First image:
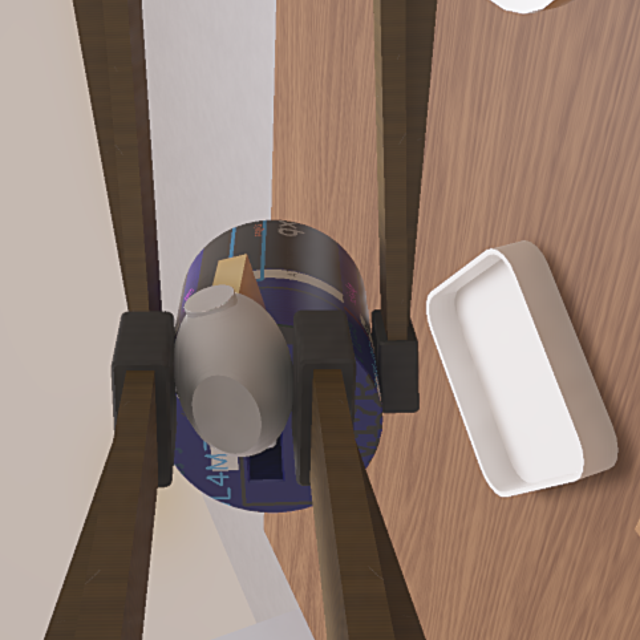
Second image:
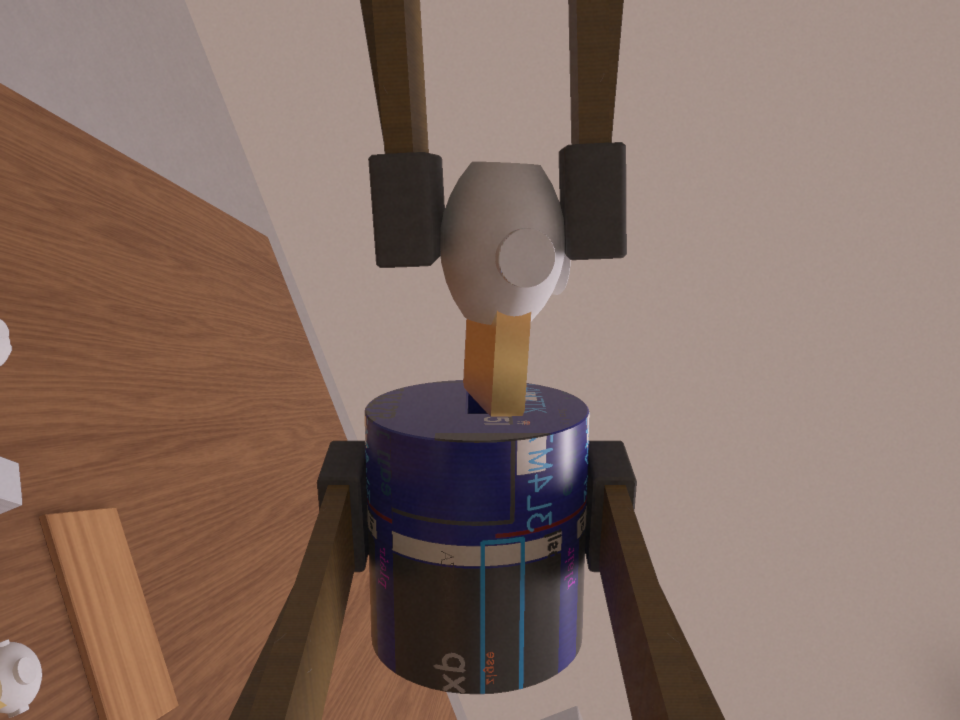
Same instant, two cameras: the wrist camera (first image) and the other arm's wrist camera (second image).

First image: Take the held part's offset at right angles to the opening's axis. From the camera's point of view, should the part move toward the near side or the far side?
Toward the far side.

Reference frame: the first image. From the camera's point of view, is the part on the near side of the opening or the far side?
The near side.

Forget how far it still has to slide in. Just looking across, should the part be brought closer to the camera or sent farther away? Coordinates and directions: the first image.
farther away

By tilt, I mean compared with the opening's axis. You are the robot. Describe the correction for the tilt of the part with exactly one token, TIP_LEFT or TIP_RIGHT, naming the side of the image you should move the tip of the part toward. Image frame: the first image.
TIP_LEFT

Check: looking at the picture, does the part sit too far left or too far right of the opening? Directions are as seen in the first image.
Too far left

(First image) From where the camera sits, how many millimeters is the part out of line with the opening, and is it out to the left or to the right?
4 mm, to the left

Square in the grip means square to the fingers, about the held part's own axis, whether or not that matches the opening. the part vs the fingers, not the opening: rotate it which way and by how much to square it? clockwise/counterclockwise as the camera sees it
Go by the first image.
clockwise, 17.7°

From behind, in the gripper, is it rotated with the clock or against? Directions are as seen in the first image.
against

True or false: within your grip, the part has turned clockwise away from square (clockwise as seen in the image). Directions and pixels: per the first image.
False

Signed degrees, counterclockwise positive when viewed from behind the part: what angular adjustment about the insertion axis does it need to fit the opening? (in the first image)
-14.5
